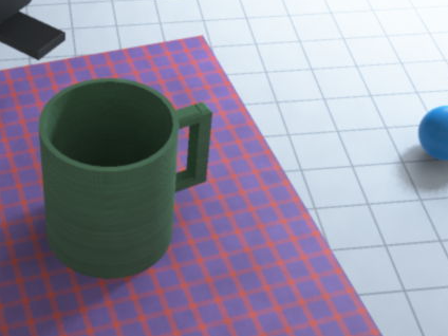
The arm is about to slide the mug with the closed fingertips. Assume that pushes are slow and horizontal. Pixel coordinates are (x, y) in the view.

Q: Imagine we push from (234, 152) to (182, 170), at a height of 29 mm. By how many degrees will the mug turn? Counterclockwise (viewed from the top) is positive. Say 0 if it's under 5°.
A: 0
